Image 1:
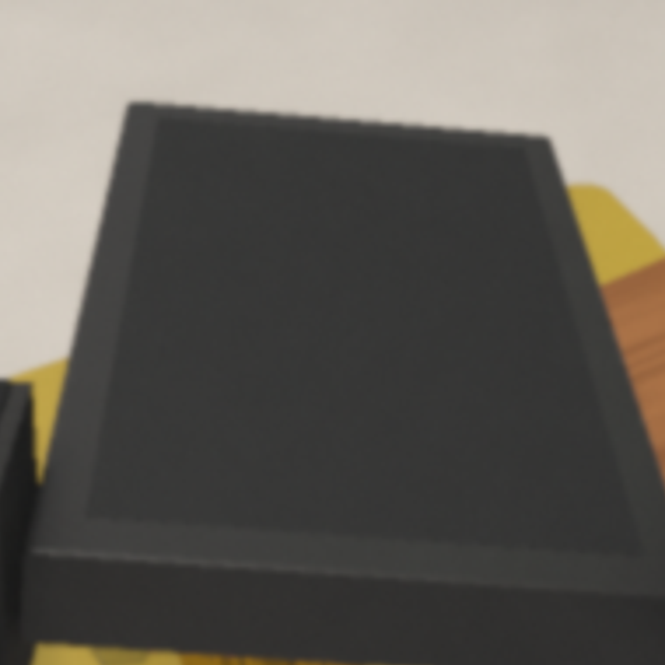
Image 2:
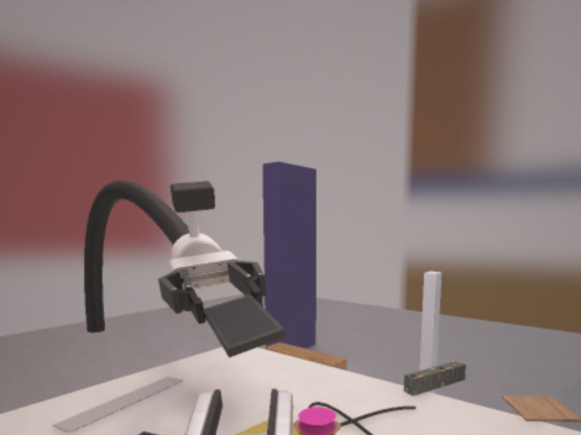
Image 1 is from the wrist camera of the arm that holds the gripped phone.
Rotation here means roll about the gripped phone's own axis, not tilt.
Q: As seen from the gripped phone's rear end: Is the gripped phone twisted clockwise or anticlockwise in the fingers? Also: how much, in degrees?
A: Clockwise, 6°

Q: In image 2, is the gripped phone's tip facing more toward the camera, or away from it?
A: Toward

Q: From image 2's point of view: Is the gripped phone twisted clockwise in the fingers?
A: No

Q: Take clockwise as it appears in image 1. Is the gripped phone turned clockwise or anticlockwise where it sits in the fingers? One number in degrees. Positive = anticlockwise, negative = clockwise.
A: -6

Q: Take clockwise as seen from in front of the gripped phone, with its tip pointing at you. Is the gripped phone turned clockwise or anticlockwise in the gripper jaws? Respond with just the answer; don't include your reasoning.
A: Anticlockwise
